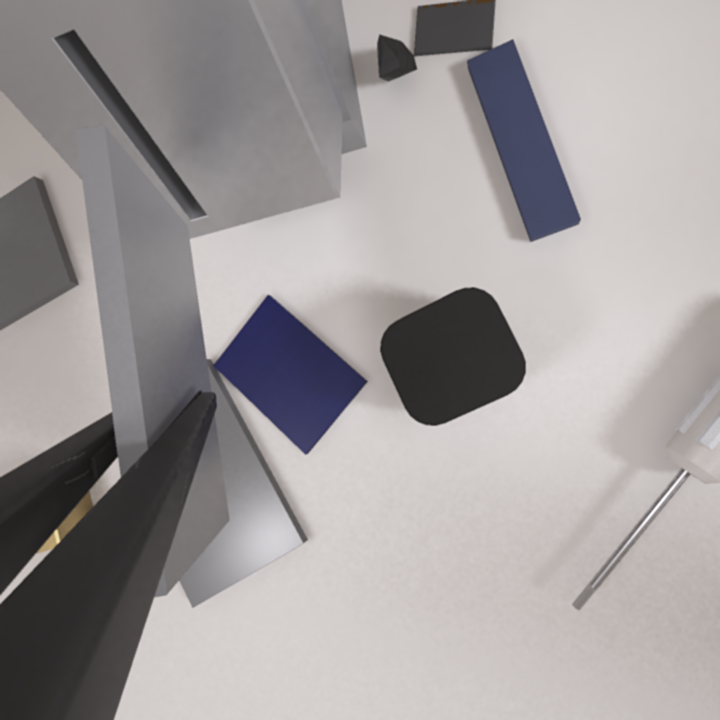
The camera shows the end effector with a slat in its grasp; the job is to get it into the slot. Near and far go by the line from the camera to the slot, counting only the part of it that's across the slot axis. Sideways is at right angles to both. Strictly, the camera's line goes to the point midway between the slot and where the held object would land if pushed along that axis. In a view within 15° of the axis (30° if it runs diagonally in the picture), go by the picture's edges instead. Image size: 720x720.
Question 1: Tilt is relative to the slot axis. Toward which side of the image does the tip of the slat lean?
Left
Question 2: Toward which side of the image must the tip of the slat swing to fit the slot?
Right
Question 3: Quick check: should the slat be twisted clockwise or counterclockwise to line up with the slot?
counterclockwise
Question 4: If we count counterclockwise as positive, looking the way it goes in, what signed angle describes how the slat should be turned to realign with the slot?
18.8°
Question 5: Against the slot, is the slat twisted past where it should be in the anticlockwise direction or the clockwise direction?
clockwise
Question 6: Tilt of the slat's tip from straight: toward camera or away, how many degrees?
Toward, 21.6°
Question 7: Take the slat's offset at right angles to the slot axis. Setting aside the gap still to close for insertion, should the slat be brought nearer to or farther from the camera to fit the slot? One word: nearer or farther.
farther
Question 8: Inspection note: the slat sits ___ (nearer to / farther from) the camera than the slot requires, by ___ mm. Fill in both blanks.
Nearer to, 11.0 mm
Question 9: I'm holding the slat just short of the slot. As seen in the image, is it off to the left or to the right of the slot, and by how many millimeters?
To the right, 4.8 mm
